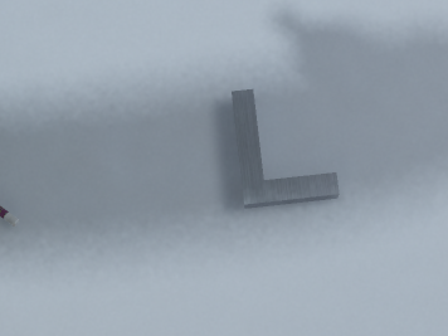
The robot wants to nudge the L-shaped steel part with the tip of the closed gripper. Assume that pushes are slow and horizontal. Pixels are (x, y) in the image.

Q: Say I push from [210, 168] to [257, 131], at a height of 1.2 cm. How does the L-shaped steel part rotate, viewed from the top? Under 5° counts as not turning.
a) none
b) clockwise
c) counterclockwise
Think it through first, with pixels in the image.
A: In the image, it goes mostly right.
The center of mass is at [268, 164].
The push's line passes above the center of mass.
Pushing right, above the center of mass, turns it clockwise.
Answer: b
